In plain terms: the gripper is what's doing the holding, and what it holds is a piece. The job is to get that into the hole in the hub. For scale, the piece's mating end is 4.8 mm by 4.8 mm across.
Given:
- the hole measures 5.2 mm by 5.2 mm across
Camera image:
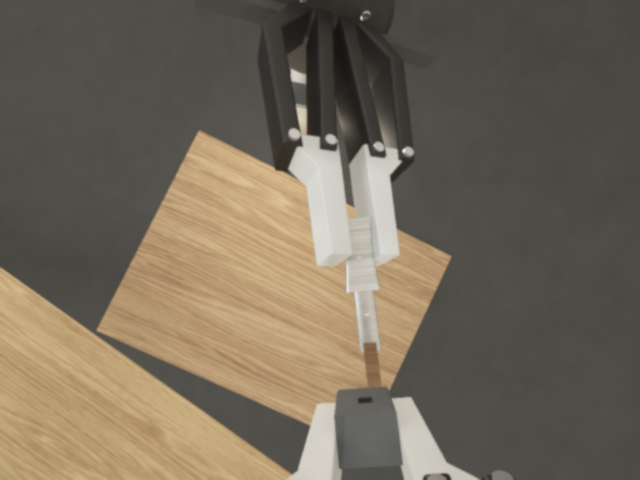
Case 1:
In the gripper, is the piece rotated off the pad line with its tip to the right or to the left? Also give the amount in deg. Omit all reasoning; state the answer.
3° right
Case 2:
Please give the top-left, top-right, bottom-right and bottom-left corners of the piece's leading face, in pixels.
(367, 383), (380, 382), (381, 386), (368, 387)
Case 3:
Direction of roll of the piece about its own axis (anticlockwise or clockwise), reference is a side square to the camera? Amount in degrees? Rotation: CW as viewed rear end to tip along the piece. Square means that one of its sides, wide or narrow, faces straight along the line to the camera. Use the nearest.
Hard to tell from this view: somewhere between 13° clockwise and 22° anticlockwise. A closer look or another angle would help.
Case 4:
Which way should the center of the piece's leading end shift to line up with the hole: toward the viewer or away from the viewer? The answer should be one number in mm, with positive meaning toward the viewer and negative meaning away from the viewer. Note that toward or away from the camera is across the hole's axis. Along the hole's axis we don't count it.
-0.5
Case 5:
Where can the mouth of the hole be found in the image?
(365, 400)
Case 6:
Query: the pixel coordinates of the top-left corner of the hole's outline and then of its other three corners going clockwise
(357, 397), (371, 396), (372, 402), (358, 403)
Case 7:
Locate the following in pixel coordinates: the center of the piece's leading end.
(374, 385)
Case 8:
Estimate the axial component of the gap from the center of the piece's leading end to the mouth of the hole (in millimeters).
5.1
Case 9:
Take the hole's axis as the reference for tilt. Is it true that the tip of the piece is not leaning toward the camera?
No
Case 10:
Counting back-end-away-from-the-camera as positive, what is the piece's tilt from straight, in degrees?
4 degrees
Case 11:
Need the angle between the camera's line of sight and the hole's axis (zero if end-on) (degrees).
70
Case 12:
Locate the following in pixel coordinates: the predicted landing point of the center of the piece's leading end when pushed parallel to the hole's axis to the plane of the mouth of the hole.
(376, 400)
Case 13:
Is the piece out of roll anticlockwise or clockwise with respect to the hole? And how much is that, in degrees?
Can't tell exactly from this view: somewhere between 15° clockwise and 20° anticlockwise. I'd look again from closer, or from another side.
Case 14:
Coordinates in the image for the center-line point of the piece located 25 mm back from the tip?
(366, 314)
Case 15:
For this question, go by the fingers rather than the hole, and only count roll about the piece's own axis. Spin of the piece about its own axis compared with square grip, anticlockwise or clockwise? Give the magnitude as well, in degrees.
Can't tell exactly from this view: probably between 36° clockwise and 1° clockwise. A closer look or another angle would help.
